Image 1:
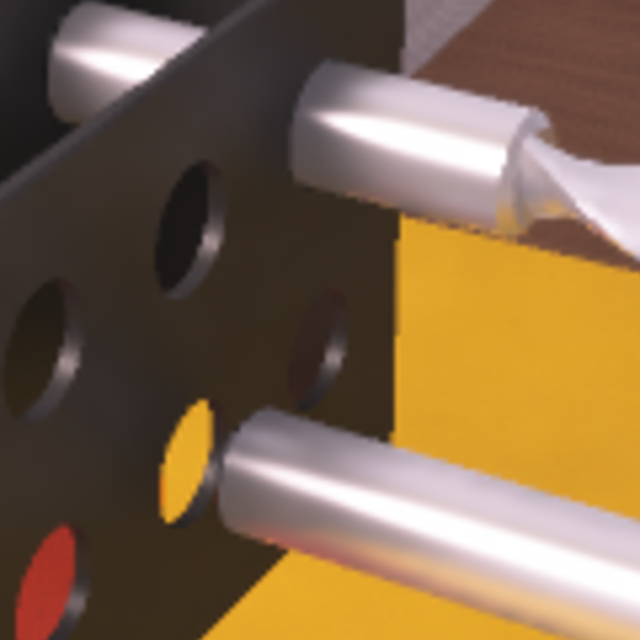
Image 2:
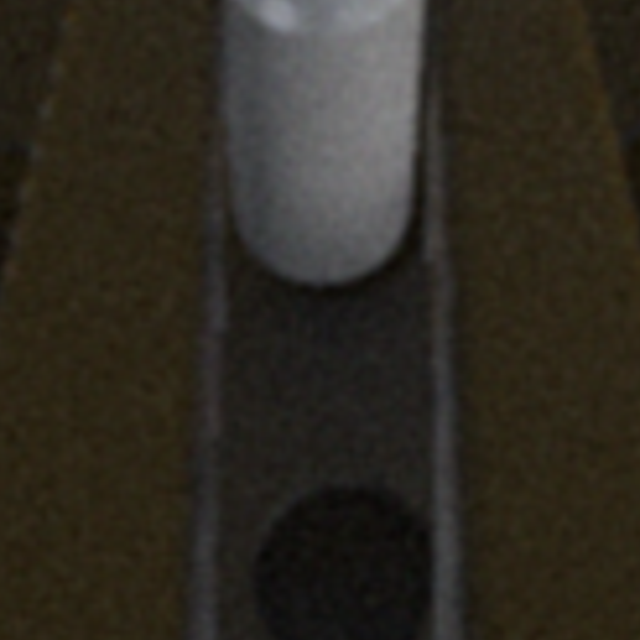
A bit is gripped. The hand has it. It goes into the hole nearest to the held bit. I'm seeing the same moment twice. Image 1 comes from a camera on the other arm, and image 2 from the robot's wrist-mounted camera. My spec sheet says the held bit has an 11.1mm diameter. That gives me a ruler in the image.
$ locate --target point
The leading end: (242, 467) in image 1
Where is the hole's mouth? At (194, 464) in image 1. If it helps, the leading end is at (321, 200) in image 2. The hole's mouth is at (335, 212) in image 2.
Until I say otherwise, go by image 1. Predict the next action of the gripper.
Tilt the bit's rear end 3° away from the viewer, pivoting on its leading end. Move the bit 1.0 mm toward the bottom of the picture. Then slide it straight in.
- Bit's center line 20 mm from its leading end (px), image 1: (443, 530)
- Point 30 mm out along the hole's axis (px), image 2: (307, 43)
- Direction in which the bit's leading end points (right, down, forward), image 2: [0.00, 0.49, 0.87]
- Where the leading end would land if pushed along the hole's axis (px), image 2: (325, 223)
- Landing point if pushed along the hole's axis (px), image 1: (198, 453)
